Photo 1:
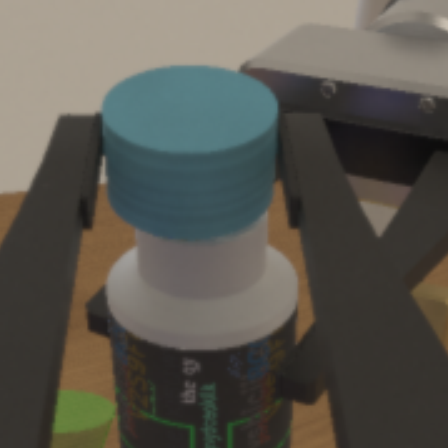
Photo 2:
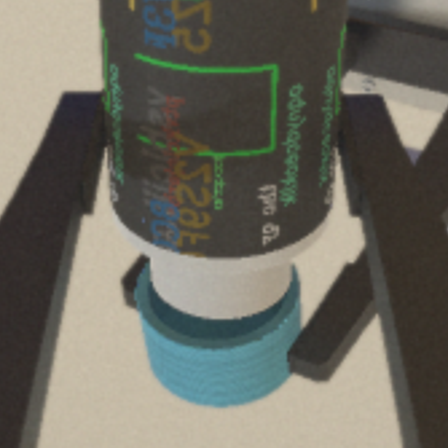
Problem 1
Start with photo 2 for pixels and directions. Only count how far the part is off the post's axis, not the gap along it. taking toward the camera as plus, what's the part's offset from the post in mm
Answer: -3.0 mm

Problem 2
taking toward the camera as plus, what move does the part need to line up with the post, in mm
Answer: +3.0 mm

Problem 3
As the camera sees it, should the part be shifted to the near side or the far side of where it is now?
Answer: the near side

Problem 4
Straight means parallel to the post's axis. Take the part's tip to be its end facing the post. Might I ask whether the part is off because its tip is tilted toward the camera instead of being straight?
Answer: Yes

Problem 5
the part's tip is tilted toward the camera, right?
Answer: yes

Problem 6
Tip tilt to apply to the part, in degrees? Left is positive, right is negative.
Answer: -5°

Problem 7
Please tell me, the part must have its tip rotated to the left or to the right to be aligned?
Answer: To the right.
